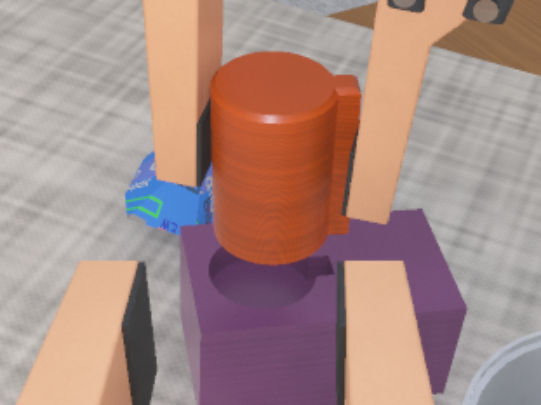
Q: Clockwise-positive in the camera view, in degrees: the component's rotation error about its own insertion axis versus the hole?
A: 7°
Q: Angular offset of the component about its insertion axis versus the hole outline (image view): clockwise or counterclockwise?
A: clockwise
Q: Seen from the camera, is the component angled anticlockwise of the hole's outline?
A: No
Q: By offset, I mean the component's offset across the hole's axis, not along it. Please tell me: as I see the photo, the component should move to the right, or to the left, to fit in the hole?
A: To the left
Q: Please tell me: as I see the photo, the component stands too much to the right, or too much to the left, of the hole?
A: Too much to the right
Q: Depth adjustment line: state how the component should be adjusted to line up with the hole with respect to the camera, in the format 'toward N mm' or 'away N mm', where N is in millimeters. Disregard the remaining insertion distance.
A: away 6 mm
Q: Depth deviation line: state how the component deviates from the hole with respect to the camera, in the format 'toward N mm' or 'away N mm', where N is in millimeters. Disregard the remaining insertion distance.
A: toward 6 mm
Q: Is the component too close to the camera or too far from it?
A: Too close
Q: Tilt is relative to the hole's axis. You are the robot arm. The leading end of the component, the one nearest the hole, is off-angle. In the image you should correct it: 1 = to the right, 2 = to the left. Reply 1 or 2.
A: 2
